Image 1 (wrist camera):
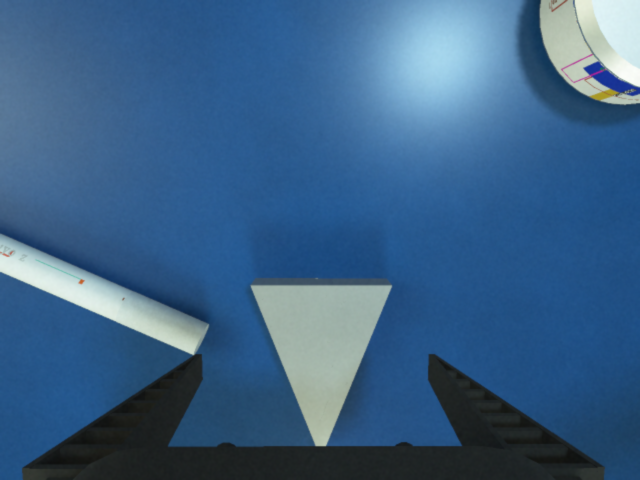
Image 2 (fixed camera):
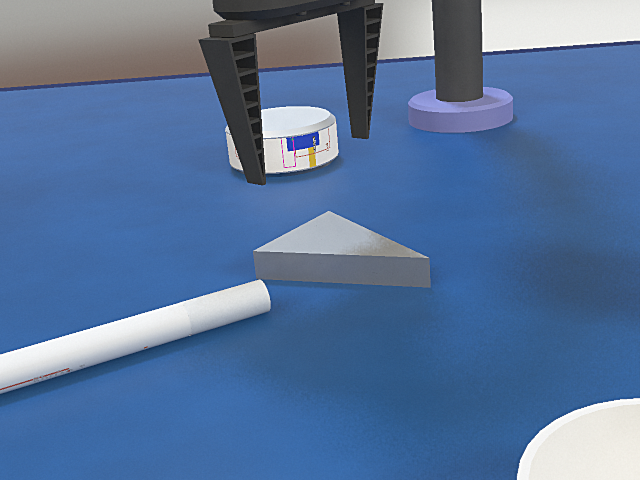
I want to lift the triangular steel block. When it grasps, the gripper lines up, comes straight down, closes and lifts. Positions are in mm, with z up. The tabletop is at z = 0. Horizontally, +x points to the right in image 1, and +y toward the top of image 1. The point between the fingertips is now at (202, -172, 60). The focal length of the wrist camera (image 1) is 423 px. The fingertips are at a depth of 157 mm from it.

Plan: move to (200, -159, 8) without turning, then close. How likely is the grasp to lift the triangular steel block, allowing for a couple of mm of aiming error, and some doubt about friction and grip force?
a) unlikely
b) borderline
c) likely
b

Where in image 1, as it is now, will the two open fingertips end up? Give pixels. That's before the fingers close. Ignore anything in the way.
(226, 298) and (398, 299)

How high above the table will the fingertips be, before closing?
8 mm
